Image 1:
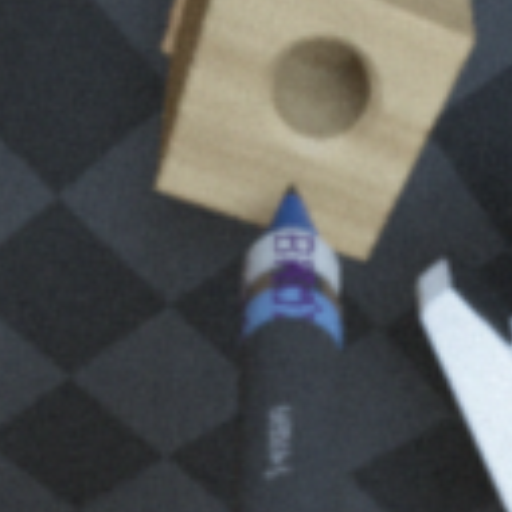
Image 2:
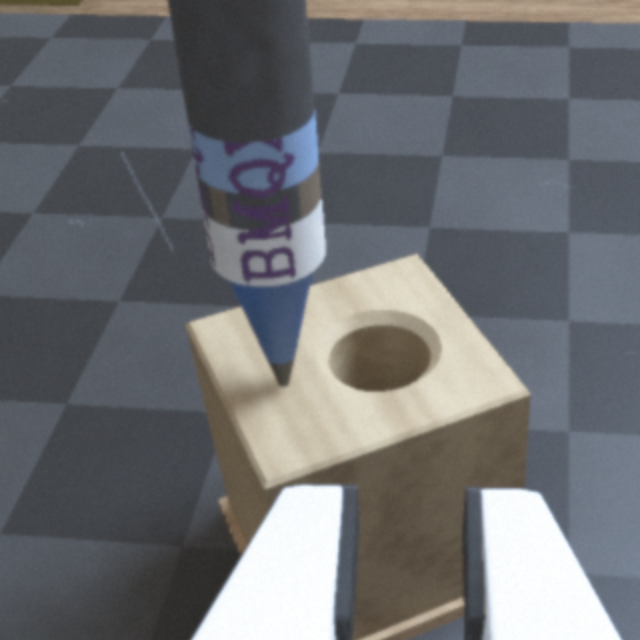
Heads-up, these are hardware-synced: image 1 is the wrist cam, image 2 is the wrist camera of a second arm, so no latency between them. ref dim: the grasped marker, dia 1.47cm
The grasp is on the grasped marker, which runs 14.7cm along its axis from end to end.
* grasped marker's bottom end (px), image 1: [292, 187]
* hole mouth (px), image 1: [321, 97]
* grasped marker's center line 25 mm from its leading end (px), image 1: [291, 283]
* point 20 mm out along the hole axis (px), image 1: [321, 178]
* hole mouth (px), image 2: [379, 349]
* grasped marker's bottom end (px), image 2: [284, 384]
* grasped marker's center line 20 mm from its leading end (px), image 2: [270, 269]
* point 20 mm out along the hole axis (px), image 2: [370, 237]
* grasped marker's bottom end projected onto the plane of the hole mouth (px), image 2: [284, 384]
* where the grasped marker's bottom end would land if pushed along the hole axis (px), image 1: [292, 186]
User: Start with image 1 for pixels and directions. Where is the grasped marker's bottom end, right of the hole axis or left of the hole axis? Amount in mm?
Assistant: left, 4.5 mm
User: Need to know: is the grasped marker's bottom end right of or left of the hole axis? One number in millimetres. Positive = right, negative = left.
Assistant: -4.5
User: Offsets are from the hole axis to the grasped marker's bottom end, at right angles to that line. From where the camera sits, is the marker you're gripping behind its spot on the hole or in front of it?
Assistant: Behind
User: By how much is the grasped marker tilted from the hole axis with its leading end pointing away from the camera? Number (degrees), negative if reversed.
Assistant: +2
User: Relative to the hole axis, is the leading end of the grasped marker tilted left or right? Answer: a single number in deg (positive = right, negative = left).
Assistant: 0
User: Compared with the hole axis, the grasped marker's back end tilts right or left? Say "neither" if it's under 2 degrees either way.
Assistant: neither
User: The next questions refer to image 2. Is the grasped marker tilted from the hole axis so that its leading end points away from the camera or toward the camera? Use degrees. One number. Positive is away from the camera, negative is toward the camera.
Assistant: -1
